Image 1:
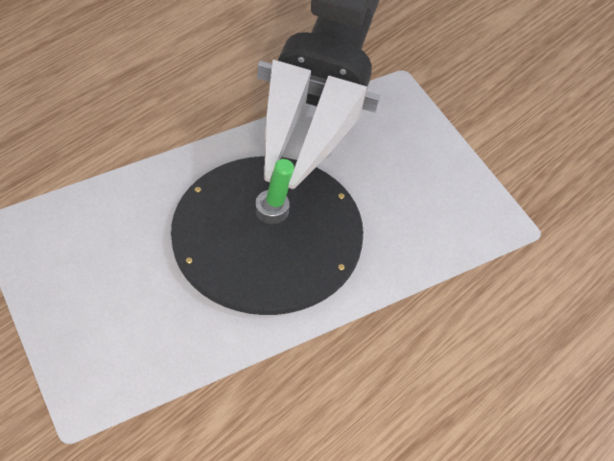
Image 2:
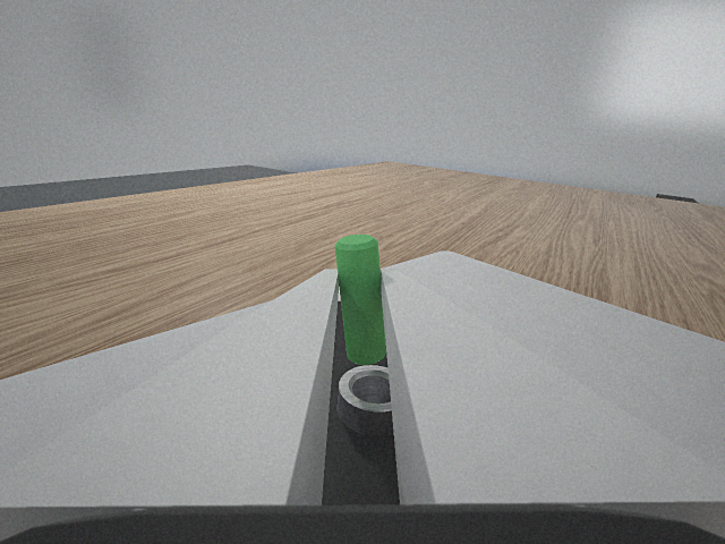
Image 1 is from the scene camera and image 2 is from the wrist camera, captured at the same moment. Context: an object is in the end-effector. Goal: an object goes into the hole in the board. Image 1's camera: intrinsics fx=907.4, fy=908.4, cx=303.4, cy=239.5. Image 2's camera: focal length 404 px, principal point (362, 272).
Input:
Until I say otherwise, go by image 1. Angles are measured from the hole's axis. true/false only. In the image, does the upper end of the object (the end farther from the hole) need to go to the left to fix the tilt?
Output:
true
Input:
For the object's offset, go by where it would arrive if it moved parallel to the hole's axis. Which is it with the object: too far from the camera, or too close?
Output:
Too close to the camera, 5 mm.
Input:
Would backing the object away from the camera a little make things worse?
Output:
No
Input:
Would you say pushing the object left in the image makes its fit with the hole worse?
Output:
No
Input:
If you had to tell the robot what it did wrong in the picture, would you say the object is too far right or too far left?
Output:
I'd say it's too far right.
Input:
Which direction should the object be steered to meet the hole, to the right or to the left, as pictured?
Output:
It should be steered to the left.
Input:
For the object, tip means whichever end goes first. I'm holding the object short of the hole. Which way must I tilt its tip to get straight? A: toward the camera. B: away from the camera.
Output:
A
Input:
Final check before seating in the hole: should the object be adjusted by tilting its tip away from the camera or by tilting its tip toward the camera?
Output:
It should be adjusted by tilting its tip 3° toward the camera.
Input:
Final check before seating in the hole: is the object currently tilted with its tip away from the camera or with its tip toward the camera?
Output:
It is tilted with its tip 3° away from the camera.
